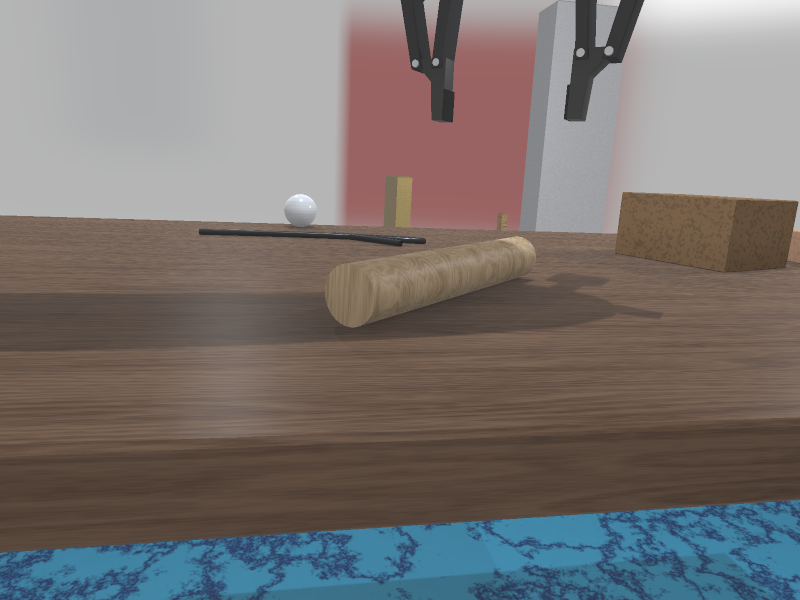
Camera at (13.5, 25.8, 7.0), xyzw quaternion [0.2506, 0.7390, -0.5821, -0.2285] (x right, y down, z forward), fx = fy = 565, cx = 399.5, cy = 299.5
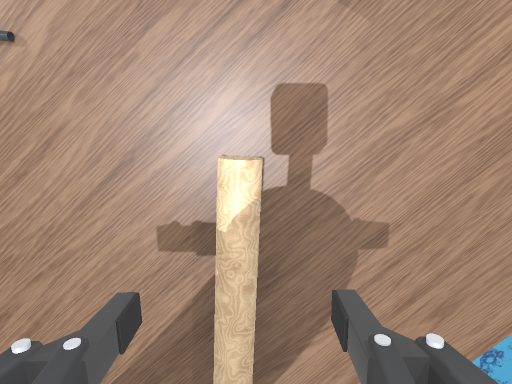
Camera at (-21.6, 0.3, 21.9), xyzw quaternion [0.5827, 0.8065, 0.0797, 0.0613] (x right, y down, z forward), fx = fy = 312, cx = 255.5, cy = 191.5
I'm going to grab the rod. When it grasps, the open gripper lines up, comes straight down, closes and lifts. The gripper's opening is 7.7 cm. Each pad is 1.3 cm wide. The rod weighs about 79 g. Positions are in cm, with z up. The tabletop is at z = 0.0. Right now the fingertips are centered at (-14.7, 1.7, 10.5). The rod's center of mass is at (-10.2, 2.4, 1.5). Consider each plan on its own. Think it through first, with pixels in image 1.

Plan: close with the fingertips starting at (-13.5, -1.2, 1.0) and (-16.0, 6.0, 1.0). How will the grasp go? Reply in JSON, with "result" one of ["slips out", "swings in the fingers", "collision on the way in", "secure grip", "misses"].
Open fingertips: (447, 266) and (560, 282)
Their height above the table: 1.0 cm
Way in: clear.
The fingers overlap it by 2.0 cm from their tips.
Width at the pads: 3.0 cm
Once gripped, the pads press on it about 5° from head-on.
Weight: about 79 g
Center of mass: (452, 271), 4.2 cm horizontally from the middle of where it's gripped
The pads can hold that.
Answer: {"result": "secure grip"}

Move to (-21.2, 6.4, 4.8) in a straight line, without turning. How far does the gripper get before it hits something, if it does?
Path of the gripper's tip: (504, 120) to (618, 219)
Height above the table: 10.5 cm to 4.8 cm
Nothing is in the way.
Answer: All the way

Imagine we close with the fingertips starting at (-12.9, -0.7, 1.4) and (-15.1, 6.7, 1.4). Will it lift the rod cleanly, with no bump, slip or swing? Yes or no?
Open fingertips: (448, 262) and (561, 279)
Their height above the table: 1.4 cm
Way in: clear.
The fingers overlap it by 1.6 cm from their tips.
Width at the pads: 2.9 cm
Once gripped, the pads press on it about 5° from head-on.
Weight: about 79 g
Center of mass: (452, 271), 3.4 cm horizontally from the middle of where it's gripped
The pads can hold that.
Answer: Yes

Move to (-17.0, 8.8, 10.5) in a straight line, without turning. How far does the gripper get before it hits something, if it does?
Path of the gripper's tip: (504, 120) to (632, 119)
Height above the table: 10.5 cm to 10.5 cm
Nothing is in the way.
Answer: All the way

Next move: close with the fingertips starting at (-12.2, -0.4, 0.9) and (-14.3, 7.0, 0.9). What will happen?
Open fingertips: (442, 272) and (556, 289)
Their height above the table: 0.9 cm
Way in: clear.
The fingers overlap it by 2.1 cm from their tips.
Width at the pads: 3.0 cm
Once gripped, the pads press on it head-on.
Weight: about 79 g
Center of mass: (452, 271), 2.6 cm horizontally from the middle of where it's gripped
The pads can hold that.
Answer: It's held firmly, and lifts cleanly.
